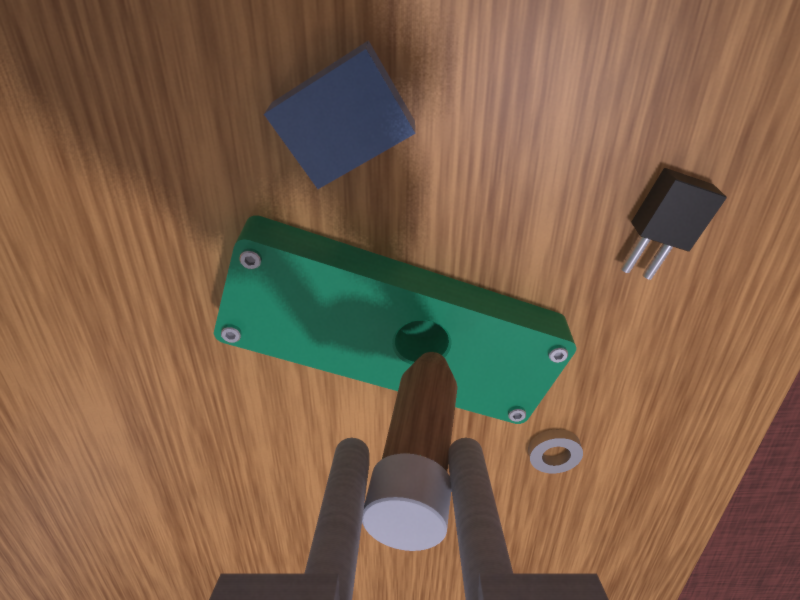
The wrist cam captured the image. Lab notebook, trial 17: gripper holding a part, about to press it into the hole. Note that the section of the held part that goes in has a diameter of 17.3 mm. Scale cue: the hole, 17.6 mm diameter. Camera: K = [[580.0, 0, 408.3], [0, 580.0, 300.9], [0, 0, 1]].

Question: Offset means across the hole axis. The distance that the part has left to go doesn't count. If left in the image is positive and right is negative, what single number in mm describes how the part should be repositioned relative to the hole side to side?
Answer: +3.2 mm
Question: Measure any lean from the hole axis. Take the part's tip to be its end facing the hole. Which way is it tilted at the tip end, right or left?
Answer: right
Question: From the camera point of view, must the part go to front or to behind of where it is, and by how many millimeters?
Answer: To front, 2.2 mm
